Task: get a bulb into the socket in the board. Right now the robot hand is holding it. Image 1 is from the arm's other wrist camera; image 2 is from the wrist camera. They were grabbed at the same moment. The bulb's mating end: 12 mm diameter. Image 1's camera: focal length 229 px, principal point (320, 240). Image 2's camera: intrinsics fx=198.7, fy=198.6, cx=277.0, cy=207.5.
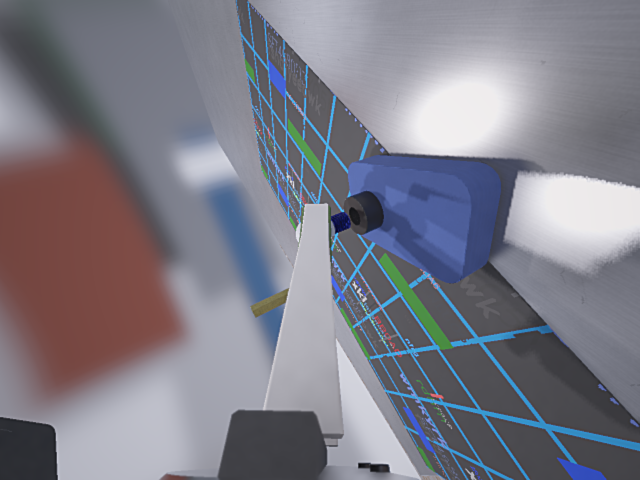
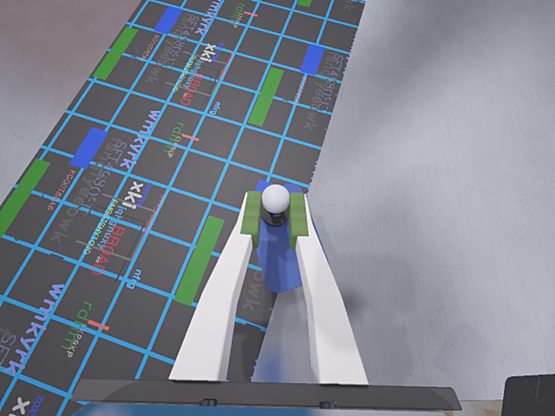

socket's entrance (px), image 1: (354, 216)
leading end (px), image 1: (346, 220)
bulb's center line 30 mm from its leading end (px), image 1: (304, 236)
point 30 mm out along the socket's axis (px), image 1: (313, 233)
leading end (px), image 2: (275, 207)
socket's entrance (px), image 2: (275, 209)
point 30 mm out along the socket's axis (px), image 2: (275, 199)
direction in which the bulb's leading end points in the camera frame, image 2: [-0.02, 0.24, 0.97]
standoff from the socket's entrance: 0.66 cm
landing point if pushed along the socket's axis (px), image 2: (275, 209)
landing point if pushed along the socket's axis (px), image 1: (354, 216)
